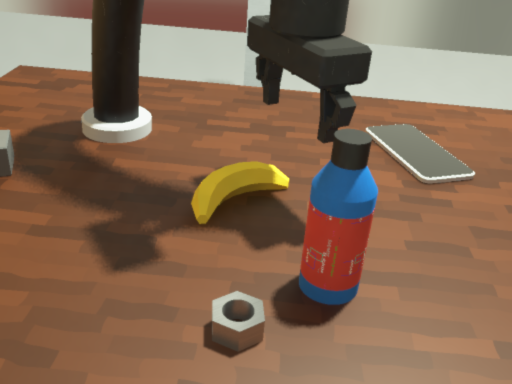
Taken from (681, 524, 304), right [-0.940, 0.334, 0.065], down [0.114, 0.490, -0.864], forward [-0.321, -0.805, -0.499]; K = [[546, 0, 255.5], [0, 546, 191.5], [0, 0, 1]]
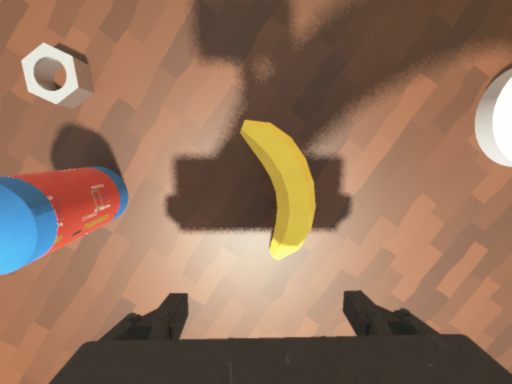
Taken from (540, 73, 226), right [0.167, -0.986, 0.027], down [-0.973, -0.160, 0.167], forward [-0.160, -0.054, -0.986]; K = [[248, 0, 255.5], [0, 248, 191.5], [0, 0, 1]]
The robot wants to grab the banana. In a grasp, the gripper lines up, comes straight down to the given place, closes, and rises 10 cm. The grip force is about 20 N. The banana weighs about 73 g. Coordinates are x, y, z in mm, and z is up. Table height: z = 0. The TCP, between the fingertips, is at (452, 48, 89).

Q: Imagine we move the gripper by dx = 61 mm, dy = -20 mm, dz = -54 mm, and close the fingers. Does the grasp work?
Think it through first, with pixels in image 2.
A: Open fingertips: (240, 194) and (359, 194)
Their height above the table: 35 mm
Way in: clear.
Between the pads: nothing. They close 5 mm short of it.
Answer: No
